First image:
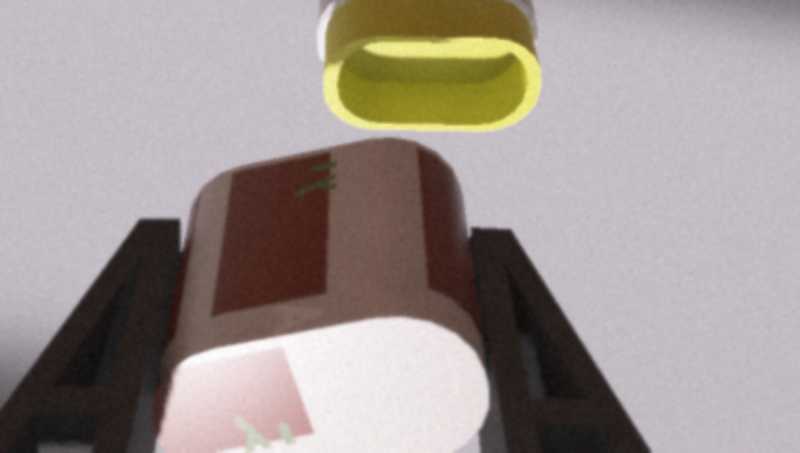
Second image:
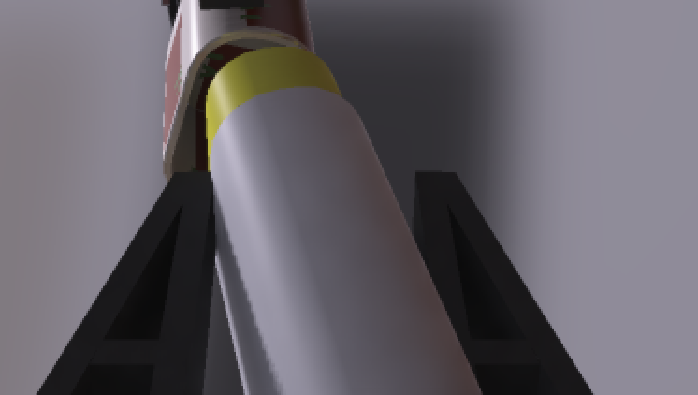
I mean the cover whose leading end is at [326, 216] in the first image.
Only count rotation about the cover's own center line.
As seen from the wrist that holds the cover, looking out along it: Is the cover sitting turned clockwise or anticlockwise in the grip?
Anticlockwise

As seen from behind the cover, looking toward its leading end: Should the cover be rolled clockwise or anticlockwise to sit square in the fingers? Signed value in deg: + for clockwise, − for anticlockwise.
16

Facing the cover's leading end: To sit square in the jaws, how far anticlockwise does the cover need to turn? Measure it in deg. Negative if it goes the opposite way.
16
